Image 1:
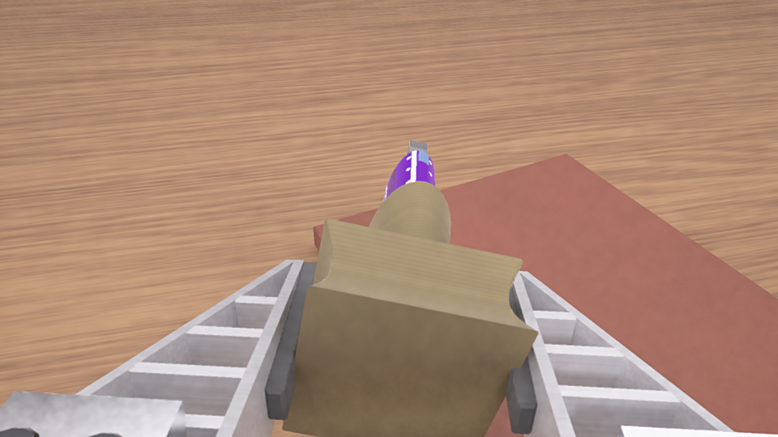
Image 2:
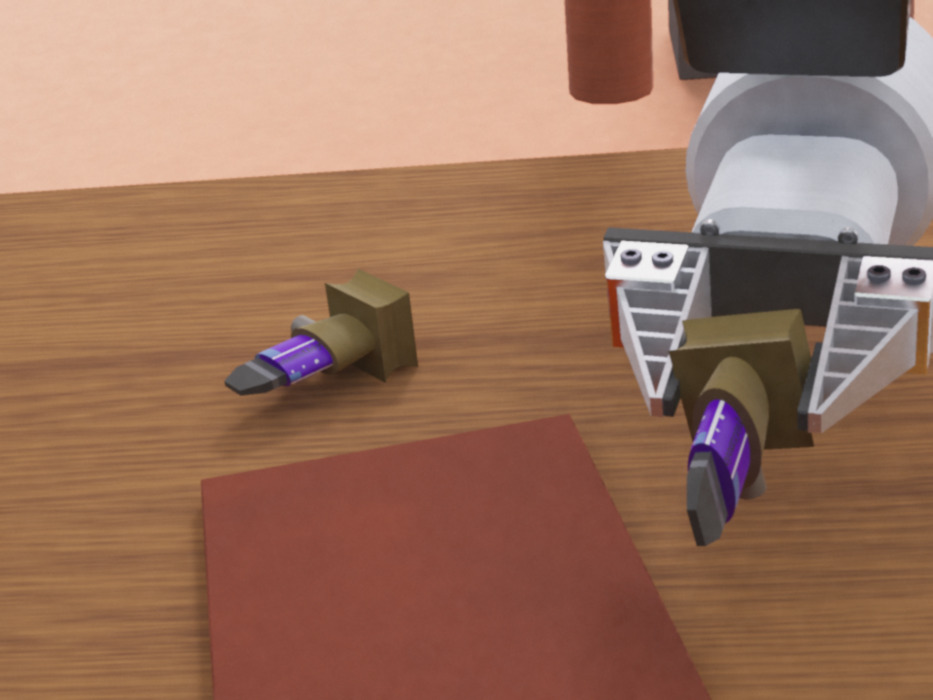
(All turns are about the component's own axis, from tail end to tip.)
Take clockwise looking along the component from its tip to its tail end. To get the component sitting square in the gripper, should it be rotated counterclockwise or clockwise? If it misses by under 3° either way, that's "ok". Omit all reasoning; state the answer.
clockwise
